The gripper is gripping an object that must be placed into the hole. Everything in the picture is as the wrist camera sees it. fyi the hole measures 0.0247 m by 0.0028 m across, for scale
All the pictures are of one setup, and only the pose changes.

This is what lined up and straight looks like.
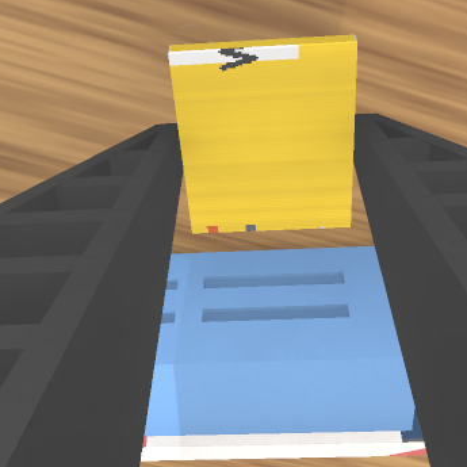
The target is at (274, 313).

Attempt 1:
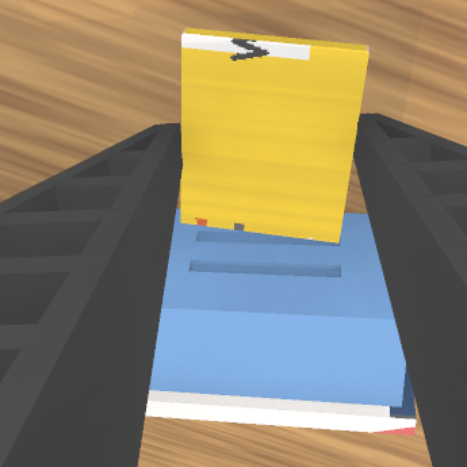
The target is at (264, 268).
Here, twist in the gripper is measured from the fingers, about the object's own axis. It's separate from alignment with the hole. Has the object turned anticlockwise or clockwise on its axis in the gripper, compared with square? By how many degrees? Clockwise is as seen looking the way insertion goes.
clockwise, 7 deg
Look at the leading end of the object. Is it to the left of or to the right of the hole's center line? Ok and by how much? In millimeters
left, 0.4 mm
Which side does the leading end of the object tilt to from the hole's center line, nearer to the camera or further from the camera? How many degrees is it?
0 deg
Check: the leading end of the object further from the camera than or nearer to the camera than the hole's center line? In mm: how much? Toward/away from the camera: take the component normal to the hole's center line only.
nearer, 3.0 mm
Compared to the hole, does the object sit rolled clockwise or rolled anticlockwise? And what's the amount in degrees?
clockwise, 1 deg
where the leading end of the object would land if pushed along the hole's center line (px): (262, 281)
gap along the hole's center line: 10.9 mm

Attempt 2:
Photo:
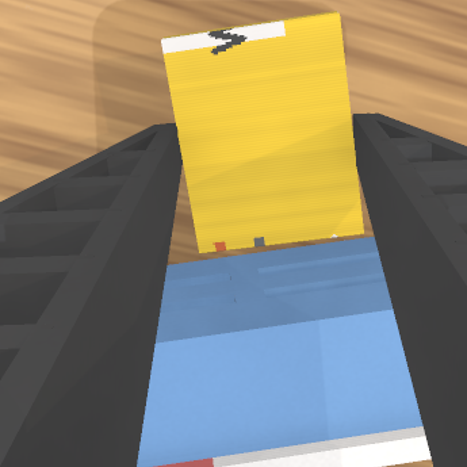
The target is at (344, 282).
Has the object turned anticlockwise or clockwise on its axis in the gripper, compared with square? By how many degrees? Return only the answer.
0 deg
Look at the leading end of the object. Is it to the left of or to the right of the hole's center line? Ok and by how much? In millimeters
left, 8.9 mm
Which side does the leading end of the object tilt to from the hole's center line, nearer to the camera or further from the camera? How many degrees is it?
further, 1 deg
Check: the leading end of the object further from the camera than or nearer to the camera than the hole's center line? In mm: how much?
nearer, 4.3 mm
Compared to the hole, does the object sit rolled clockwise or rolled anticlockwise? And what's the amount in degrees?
clockwise, 8 deg
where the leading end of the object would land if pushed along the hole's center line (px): (286, 299)
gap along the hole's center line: 9.5 mm

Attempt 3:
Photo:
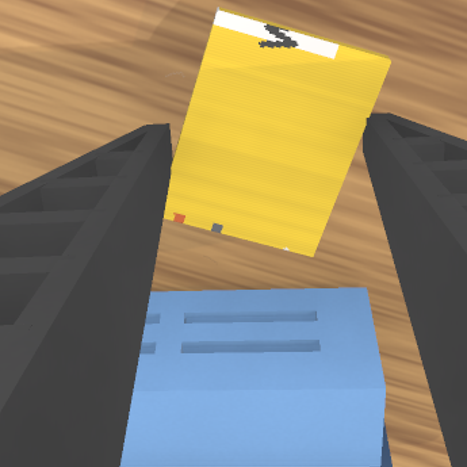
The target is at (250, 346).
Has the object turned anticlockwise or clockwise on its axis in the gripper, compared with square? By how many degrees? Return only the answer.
anticlockwise, 1 deg
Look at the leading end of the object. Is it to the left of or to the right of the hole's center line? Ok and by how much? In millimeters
left, 1.2 mm
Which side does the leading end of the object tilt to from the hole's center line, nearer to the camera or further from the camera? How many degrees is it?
nearer, 6 deg
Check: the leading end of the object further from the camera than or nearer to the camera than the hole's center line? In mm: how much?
nearer, 7.7 mm
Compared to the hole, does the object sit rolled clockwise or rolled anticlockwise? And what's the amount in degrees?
anticlockwise, 1 deg
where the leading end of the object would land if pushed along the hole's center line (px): (245, 380)
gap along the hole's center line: 31.2 mm

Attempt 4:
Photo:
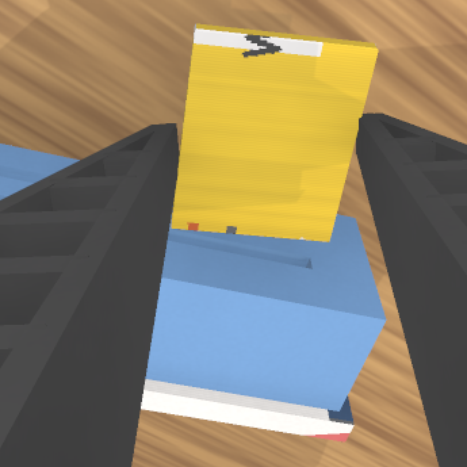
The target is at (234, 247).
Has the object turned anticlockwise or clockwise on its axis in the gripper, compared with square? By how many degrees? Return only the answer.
anticlockwise, 3 deg
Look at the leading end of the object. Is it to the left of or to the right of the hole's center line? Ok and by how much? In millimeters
right, 1.5 mm
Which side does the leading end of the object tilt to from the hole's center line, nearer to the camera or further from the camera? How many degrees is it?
further, 2 deg
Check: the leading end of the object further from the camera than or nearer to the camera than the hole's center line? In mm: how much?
further, 1.4 mm
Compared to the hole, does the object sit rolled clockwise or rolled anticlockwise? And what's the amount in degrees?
0 deg
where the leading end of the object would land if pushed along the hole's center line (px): (245, 246)
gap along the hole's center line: 2.8 mm

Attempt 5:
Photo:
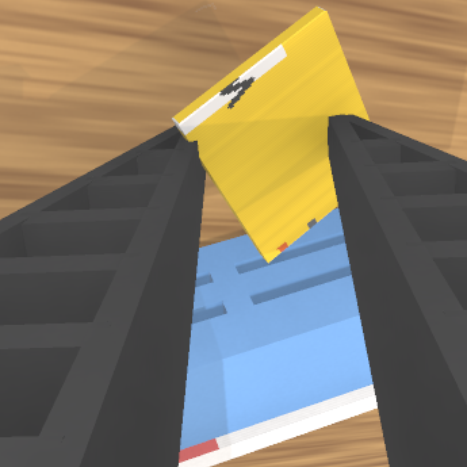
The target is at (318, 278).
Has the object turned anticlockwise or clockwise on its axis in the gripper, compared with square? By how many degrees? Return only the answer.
anticlockwise, 33 deg
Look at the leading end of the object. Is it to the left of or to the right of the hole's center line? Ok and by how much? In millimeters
right, 0.9 mm
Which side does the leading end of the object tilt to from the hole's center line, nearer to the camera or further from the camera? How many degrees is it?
further, 11 deg
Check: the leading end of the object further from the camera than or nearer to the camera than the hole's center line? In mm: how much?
nearer, 2.5 mm
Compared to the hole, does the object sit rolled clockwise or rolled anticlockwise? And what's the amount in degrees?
anticlockwise, 12 deg
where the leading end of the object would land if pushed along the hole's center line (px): (324, 289)
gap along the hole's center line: 17.9 mm

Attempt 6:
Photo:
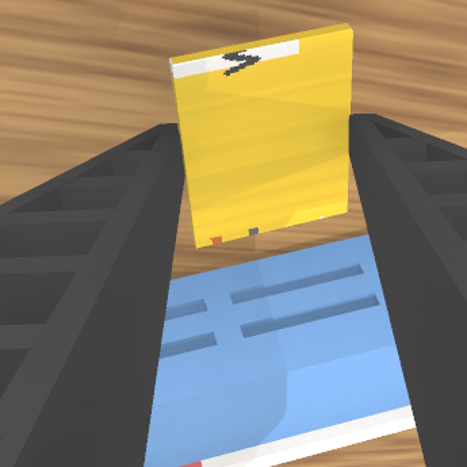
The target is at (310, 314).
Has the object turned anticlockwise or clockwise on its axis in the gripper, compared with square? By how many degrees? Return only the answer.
anticlockwise, 16 deg
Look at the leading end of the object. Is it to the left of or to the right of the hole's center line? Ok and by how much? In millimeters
left, 6.1 mm
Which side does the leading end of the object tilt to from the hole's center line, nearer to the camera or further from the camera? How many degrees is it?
nearer, 2 deg
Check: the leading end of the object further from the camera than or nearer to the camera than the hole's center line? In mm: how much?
nearer, 1.7 mm
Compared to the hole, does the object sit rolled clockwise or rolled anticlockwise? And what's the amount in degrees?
anticlockwise, 1 deg
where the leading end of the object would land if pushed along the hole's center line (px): (275, 323)
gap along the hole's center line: 23.7 mm

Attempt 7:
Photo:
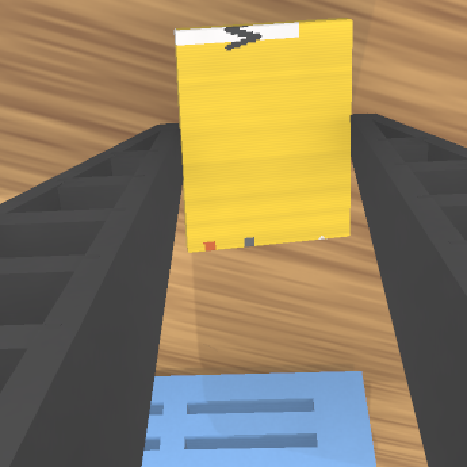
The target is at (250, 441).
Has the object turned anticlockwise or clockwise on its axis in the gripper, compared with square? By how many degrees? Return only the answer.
anticlockwise, 12 deg
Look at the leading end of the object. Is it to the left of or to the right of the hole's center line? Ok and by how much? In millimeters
right, 5.3 mm
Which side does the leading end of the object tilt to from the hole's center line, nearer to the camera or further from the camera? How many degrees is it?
nearer, 19 deg
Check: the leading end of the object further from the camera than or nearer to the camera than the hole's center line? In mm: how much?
further, 0.3 mm
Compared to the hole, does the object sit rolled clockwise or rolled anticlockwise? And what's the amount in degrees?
anticlockwise, 11 deg
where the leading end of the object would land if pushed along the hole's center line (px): (278, 438)
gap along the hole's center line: 51.0 mm
